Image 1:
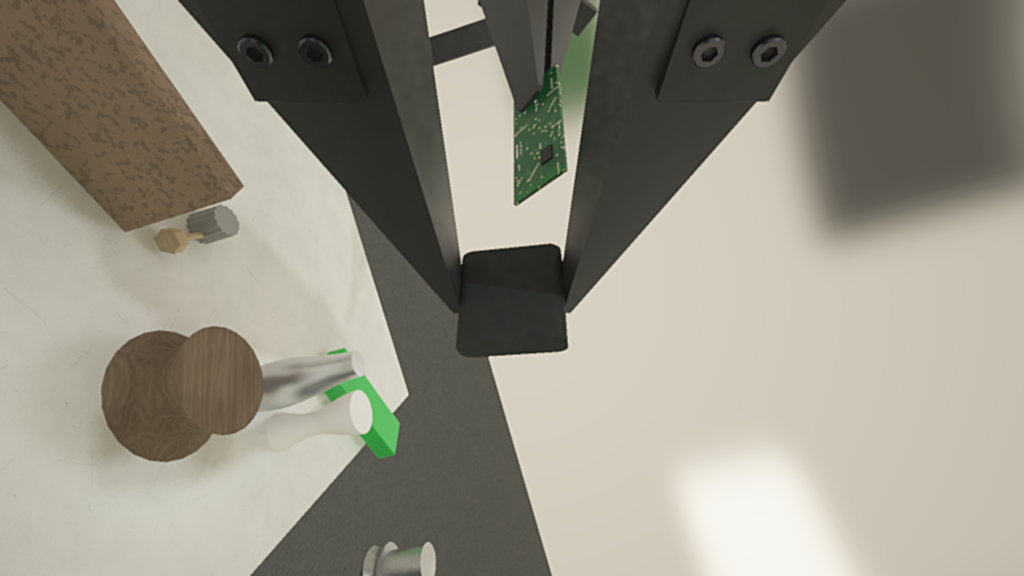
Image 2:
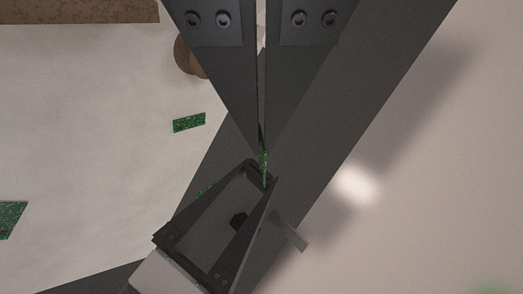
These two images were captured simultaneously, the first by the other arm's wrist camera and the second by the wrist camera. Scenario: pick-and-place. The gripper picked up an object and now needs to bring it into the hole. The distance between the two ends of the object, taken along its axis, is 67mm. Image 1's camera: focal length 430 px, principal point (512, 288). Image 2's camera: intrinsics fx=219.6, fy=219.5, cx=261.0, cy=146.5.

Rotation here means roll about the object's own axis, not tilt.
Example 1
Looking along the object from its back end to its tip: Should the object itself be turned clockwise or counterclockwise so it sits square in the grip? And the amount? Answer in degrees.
10 degrees clockwise
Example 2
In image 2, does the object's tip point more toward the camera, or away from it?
away
